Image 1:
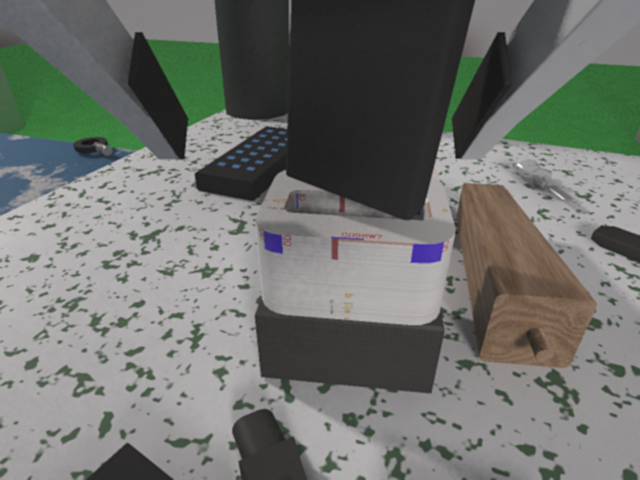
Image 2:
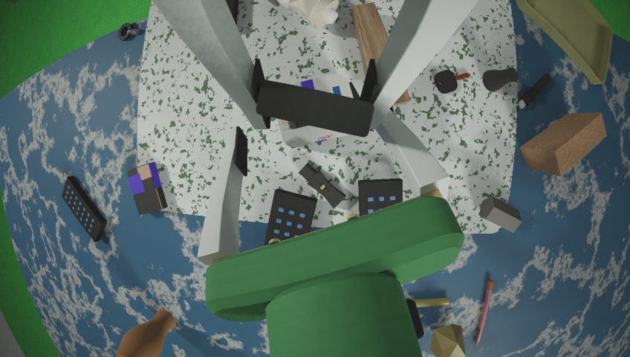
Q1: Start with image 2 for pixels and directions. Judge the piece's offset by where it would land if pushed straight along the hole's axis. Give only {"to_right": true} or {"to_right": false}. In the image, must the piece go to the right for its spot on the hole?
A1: {"to_right": true}

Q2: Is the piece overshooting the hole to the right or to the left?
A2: left

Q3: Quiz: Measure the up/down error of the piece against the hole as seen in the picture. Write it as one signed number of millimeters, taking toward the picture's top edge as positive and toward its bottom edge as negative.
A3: -3.4 mm

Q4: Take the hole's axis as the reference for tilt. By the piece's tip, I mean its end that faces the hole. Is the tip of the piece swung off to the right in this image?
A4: No.

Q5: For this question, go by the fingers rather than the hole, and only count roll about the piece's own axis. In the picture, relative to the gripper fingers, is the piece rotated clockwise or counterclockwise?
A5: It's rotated clockwise.

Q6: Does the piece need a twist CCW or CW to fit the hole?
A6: It needs a 26° twist CCW.

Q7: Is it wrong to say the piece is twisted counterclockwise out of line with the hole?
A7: Yes
